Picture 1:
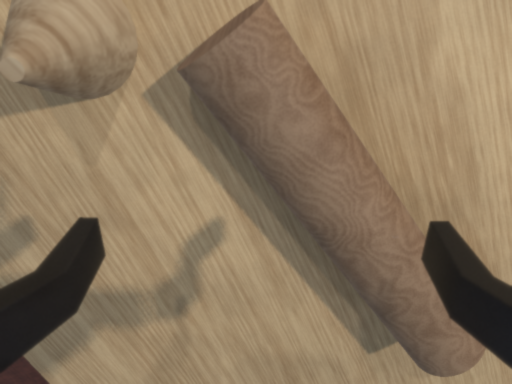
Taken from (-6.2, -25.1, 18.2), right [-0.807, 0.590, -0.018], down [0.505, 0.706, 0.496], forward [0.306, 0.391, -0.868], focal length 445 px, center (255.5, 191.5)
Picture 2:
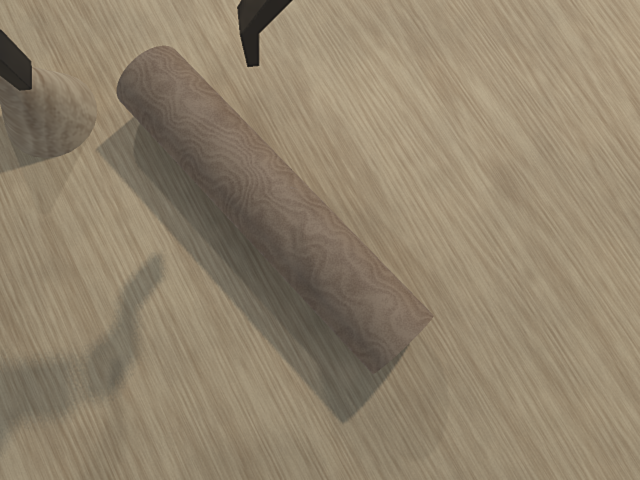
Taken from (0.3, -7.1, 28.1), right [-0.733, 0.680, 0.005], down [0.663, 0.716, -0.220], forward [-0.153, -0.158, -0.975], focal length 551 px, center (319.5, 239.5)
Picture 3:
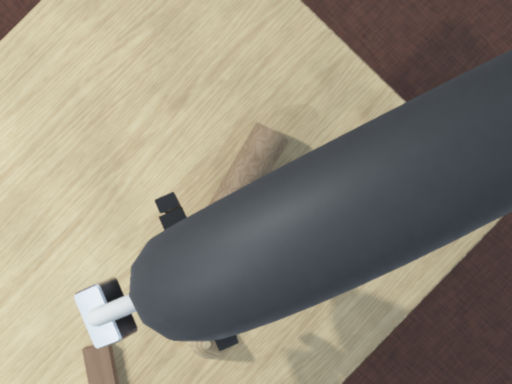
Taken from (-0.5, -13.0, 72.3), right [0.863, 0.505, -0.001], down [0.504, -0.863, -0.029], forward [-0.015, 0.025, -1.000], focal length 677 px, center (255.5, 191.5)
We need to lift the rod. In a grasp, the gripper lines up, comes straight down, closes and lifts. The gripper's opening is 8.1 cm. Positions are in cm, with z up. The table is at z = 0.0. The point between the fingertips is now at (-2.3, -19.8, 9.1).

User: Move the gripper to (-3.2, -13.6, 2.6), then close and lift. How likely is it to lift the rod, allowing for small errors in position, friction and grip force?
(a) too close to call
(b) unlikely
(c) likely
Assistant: b

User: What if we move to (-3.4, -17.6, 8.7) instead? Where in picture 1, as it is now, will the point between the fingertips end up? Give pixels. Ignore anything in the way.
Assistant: (341, 268)

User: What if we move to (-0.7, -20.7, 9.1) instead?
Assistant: (189, 245)

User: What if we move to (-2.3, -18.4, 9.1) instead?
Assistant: (294, 275)

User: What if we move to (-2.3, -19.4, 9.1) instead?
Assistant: (271, 249)

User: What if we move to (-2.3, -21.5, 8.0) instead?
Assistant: (224, 170)

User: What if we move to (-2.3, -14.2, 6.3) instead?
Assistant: (356, 298)

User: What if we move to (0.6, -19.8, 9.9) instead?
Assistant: (168, 312)
